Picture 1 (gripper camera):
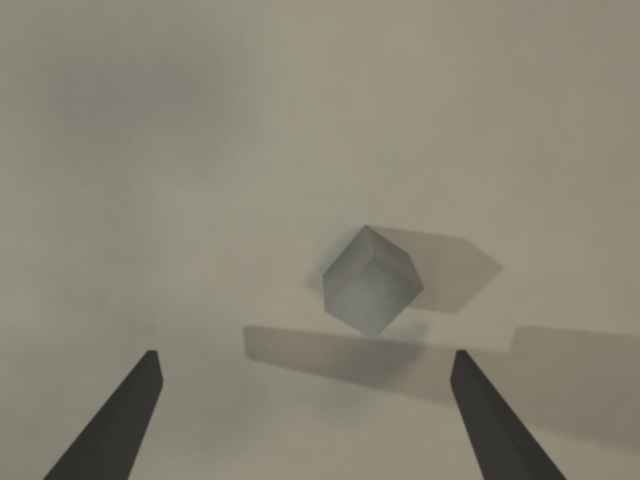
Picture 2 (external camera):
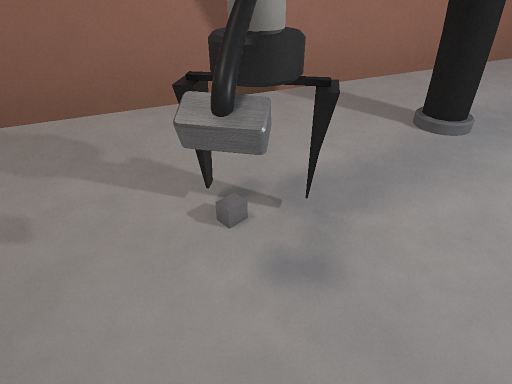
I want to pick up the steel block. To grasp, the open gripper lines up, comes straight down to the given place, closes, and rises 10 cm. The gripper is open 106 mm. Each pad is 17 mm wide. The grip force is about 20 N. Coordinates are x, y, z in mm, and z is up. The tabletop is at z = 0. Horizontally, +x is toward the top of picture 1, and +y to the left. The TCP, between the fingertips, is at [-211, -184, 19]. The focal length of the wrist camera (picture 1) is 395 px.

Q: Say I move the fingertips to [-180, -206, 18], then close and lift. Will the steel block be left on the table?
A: No.

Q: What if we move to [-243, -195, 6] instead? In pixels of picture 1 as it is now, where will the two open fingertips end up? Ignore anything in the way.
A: [211, 399] and [457, 398]

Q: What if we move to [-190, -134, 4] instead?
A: [27, 296] and [315, 296]
